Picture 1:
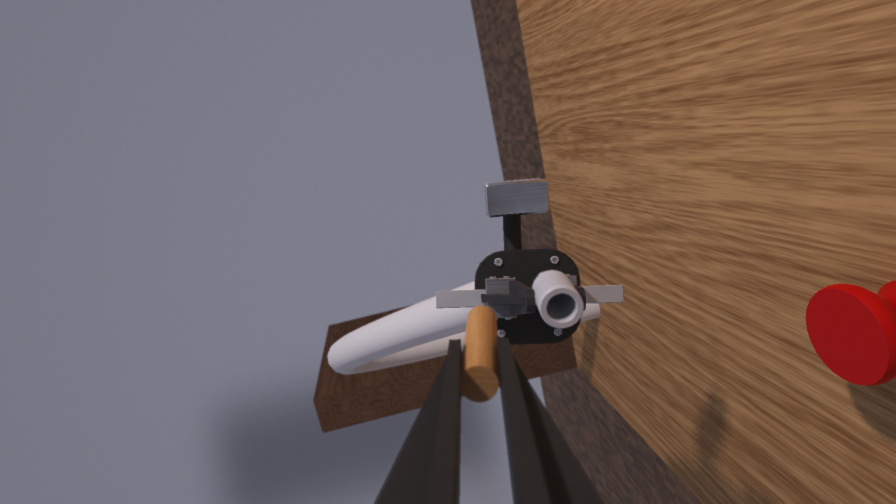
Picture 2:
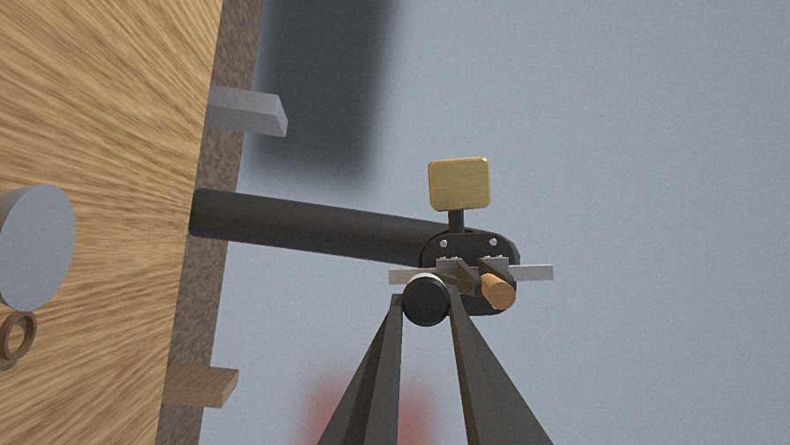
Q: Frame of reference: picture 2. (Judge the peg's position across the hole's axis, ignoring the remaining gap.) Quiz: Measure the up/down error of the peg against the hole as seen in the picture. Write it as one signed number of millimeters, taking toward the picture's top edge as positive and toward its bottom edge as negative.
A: -1 mm
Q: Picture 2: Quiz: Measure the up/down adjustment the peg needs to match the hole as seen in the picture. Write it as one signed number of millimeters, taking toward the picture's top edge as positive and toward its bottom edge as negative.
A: +1 mm
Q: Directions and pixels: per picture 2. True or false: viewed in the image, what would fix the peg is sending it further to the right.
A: False
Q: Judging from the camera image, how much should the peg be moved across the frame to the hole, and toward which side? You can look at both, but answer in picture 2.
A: 30 mm toward the left
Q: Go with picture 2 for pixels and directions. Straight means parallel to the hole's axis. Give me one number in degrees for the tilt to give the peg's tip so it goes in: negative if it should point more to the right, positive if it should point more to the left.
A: -2°
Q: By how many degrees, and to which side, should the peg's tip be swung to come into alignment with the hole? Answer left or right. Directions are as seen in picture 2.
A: 2 degrees, right
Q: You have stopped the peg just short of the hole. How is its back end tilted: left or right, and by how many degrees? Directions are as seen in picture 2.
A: Right, 2°
